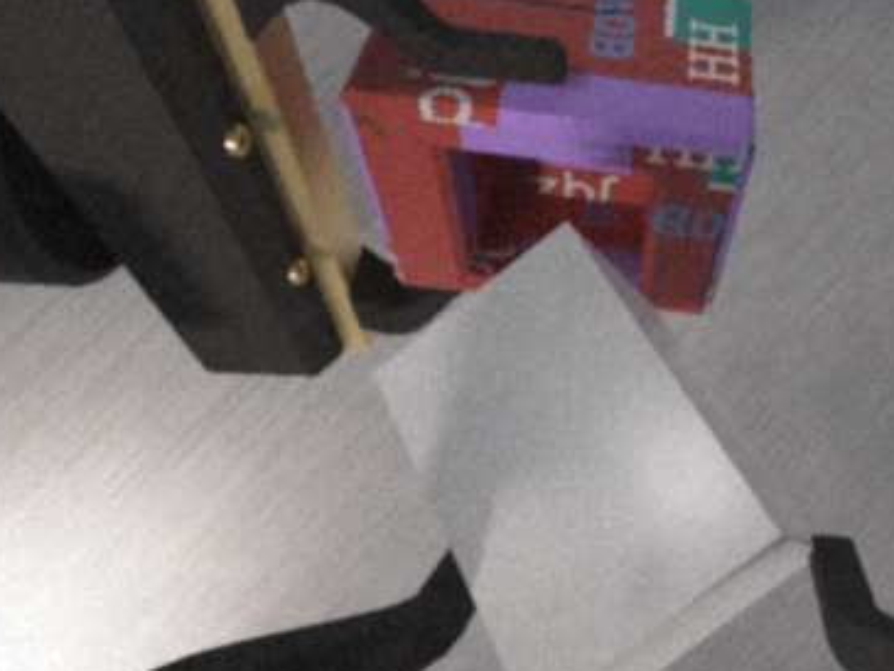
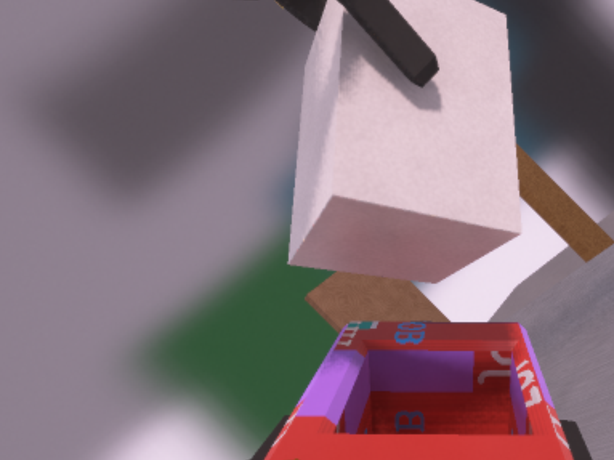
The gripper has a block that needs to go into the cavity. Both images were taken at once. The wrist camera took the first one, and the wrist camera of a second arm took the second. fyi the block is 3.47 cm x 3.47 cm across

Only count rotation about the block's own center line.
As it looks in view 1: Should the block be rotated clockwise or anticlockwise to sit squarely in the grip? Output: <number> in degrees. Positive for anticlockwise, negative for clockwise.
-19.1
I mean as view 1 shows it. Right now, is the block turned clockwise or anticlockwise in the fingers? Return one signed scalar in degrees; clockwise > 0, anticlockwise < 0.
-19.1
